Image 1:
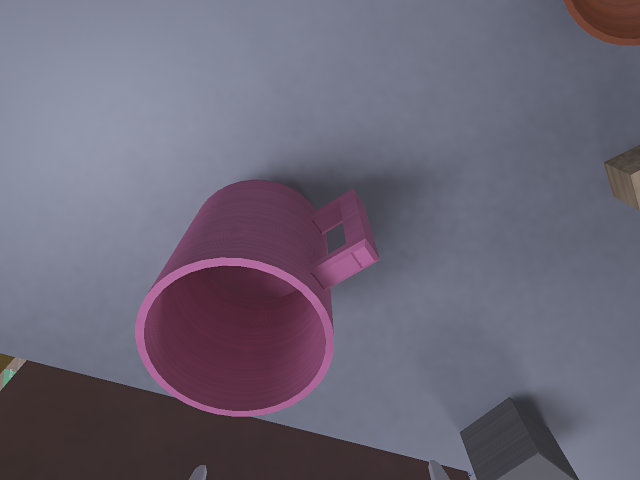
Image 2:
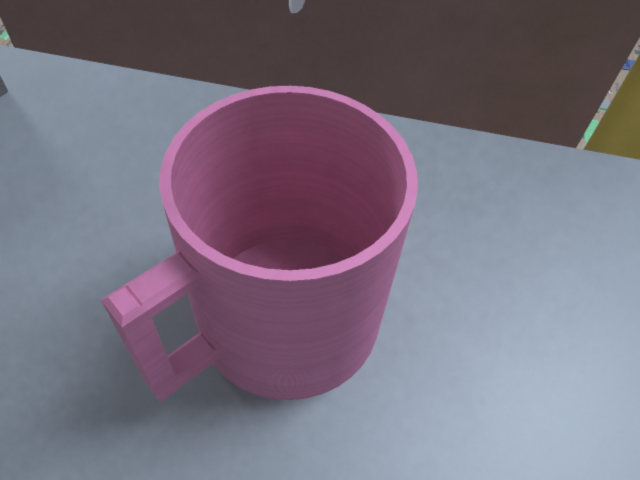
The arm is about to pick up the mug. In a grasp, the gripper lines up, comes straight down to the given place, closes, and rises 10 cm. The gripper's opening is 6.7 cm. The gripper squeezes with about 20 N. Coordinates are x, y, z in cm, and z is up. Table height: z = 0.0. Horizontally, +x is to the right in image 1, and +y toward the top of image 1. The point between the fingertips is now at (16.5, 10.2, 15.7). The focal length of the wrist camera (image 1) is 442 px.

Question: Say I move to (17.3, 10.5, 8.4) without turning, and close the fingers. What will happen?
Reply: It's held firmly, and lifts cleanly.

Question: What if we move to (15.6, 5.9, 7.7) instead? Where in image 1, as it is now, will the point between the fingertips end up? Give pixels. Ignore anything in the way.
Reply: (299, 384)

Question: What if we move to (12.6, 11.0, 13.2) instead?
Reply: (203, 388)

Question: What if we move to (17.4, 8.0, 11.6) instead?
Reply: (341, 415)

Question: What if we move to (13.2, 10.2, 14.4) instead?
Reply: (216, 433)

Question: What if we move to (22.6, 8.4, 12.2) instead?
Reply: (472, 416)

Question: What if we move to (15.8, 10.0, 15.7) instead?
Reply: (297, 471)

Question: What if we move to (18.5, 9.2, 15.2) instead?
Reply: (381, 472)
